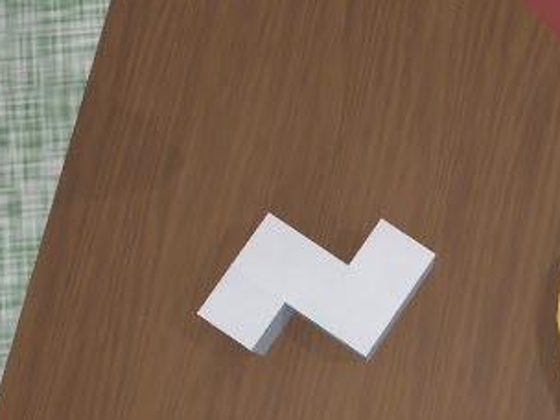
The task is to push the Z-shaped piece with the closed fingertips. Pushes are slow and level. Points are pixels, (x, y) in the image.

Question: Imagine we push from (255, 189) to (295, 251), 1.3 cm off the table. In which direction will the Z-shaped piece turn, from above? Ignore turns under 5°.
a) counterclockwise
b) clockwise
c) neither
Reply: c
